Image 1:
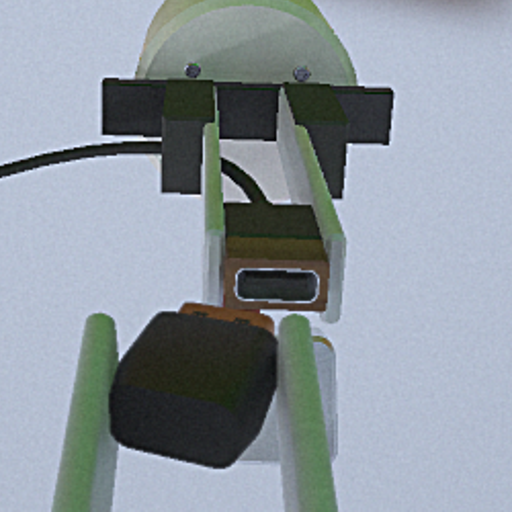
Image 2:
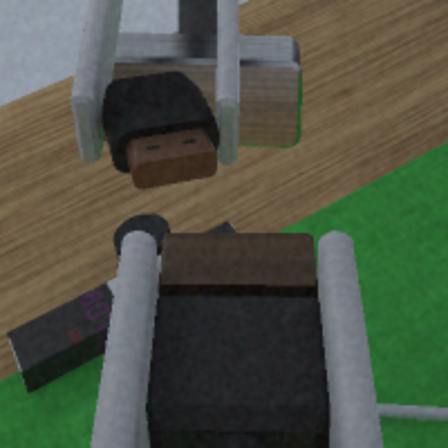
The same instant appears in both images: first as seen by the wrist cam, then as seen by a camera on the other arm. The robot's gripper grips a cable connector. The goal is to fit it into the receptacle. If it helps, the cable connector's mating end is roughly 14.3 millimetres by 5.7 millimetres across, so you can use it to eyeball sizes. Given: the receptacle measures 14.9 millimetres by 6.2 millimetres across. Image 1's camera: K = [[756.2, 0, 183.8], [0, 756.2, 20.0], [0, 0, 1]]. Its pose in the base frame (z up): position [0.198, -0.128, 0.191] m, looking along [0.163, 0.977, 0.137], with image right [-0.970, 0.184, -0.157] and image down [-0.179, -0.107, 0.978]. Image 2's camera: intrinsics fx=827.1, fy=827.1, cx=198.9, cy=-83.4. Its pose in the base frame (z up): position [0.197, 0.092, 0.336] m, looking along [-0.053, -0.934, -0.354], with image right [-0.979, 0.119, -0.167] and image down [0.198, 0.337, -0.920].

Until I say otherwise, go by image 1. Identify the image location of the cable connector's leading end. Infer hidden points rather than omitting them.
(227,325)
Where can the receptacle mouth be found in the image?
(276,285)
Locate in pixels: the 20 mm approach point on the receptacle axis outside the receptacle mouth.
(289,356)
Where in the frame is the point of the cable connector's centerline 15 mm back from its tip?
(196,381)
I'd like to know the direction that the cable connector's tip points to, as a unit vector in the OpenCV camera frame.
[0.32, -0.10, 0.94]
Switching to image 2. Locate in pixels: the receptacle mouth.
(238,261)
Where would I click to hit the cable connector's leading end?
(176,170)
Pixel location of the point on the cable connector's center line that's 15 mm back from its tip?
(157,120)
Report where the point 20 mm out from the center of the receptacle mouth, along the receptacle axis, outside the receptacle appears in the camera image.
(238,152)
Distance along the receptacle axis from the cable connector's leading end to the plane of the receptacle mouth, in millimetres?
27.3 mm
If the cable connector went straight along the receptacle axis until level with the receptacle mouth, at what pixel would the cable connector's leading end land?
(162,315)
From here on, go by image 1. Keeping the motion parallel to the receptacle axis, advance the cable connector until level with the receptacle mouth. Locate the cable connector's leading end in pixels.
(222,231)
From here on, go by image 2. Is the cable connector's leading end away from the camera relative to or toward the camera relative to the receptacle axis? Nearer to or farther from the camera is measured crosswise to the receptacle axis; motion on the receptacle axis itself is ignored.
away
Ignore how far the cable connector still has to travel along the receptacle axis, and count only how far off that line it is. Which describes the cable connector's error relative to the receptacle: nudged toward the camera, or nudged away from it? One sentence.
It's nudged away from the camera.
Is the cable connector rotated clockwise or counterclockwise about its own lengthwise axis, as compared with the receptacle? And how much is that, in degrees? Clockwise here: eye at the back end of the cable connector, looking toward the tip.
counterclockwise, 2.6 deg
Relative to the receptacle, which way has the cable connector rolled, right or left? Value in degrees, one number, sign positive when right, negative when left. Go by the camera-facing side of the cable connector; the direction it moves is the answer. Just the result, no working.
2.6
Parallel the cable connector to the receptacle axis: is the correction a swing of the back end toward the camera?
yes
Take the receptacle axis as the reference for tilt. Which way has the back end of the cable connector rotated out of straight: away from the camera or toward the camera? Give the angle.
Away from the camera, 8.2°
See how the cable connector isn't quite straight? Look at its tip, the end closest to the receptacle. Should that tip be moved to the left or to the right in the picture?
Left
